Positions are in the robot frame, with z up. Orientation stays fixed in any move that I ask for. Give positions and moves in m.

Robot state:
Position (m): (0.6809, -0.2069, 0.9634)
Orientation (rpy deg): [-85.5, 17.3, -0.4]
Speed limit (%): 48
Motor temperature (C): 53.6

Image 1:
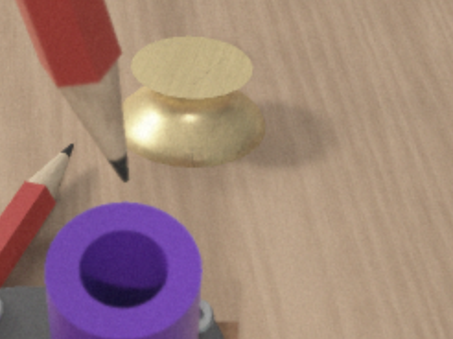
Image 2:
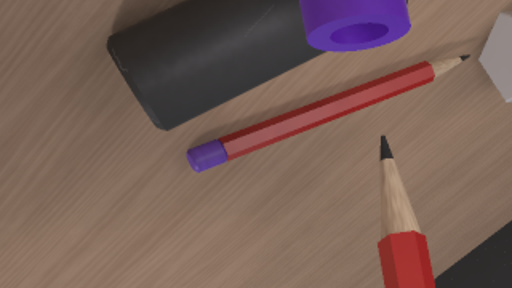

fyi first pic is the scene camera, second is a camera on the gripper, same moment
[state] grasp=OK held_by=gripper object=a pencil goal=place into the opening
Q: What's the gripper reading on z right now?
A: 0.9634 m
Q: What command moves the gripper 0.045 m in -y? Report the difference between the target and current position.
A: (0.0000, -0.0450, 0.0000)
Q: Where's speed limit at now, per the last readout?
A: 48%
